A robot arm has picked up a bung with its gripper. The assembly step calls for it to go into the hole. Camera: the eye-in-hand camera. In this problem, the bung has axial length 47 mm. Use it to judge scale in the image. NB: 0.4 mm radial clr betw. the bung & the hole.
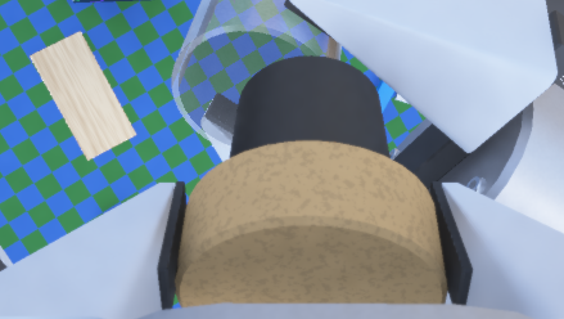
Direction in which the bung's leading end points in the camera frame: [0.05, -0.73, 0.69]
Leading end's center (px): (309, 110)
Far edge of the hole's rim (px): (243, 149)
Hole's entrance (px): (252, 95)

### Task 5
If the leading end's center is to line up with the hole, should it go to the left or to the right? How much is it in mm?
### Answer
Left, 13 mm

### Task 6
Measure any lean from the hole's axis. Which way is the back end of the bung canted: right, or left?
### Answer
It's canted right.
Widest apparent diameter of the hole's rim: 151 px
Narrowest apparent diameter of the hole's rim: 117 px
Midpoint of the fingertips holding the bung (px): (306, 200)
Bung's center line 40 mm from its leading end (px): (309, 269)
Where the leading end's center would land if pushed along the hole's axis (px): (310, 102)

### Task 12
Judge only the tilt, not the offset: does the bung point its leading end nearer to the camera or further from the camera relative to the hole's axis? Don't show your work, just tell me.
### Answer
Nearer
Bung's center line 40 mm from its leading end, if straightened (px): (285, 257)
